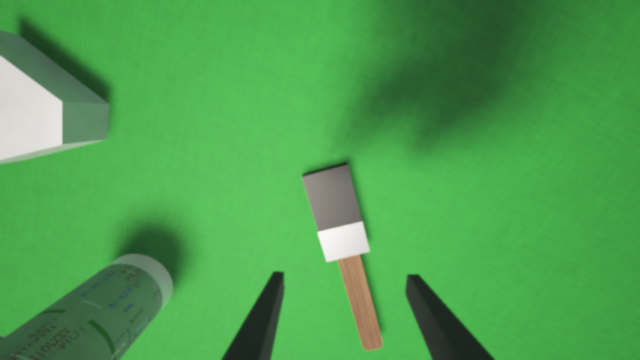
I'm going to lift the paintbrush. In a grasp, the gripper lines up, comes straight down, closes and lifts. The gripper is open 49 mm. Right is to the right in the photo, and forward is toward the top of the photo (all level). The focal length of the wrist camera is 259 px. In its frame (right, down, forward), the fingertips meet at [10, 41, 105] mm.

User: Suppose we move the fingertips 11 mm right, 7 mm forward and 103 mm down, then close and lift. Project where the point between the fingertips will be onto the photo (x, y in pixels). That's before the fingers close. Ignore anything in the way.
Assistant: [348, 191]

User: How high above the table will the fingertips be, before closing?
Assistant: 1 mm

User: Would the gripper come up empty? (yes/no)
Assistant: yes

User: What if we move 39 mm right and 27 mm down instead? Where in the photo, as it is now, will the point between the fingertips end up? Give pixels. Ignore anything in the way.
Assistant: [418, 249]

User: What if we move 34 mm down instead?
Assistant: [340, 242]

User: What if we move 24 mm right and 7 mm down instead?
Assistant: [400, 271]

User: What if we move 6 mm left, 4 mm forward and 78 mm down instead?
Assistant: [327, 206]
